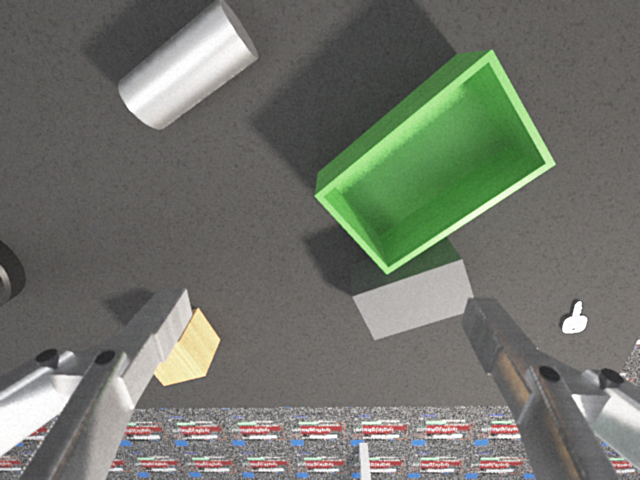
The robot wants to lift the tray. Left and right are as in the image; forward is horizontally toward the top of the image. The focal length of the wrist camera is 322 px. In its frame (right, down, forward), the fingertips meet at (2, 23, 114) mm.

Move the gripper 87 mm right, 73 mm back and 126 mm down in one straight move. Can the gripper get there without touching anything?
Yes.

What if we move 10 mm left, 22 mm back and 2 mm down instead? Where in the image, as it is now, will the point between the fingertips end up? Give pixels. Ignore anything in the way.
(299, 346)

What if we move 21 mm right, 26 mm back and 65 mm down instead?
(363, 268)

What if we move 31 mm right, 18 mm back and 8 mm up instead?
(412, 363)

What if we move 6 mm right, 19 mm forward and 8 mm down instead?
(342, 248)

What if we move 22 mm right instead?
(387, 307)

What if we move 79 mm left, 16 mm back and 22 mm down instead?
(148, 297)

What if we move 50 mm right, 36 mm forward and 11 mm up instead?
(513, 229)

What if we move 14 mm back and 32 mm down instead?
(326, 283)
